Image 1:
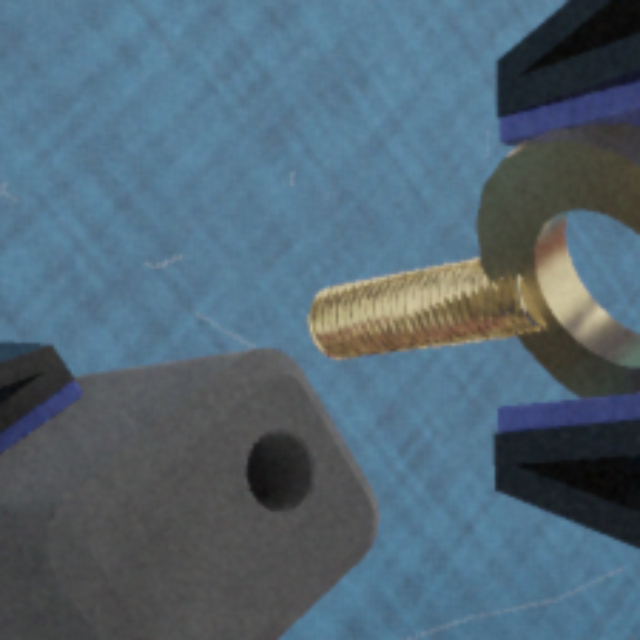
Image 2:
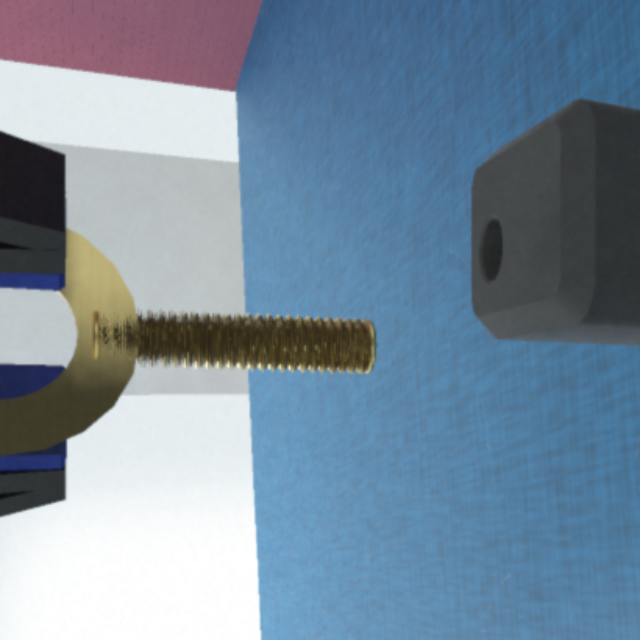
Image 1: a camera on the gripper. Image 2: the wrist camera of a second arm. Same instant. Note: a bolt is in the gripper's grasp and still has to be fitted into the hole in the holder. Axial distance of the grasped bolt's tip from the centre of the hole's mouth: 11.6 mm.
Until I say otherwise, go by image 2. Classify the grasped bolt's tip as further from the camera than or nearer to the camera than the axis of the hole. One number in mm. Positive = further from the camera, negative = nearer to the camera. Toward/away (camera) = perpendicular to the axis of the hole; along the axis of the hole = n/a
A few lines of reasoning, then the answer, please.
Image 2: leading end at (370, 346), hole at (490, 249)
Image 1: leading end at (335, 323), hole at (281, 472)
Let g be the gap along the axis, d the offset away from image 2's camera, and s the offset downward in image 2
s ≈ 11.3 mm
In image 2 it looks 11.9 mm out along the axis: 0.94 g + 0.33 d - 0.02 s = 11.9
In image 1 it looks 5.2 mm out along the axis: 0.57 g + 0.74 d - 0.35 s = 5.2
Solving: g = 11.7 mm, d = 3.3 mm
Answer: 3.3
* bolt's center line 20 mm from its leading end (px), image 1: (500, 296)
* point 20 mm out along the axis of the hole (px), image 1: (428, 463)
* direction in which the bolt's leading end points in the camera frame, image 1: [-0.69, -0.01, 0.73]
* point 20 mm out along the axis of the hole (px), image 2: (294, 231)
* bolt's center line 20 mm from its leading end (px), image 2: (156, 338)
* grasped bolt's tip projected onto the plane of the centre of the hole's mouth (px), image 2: (476, 350)
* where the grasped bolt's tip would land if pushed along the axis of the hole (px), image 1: (254, 336)
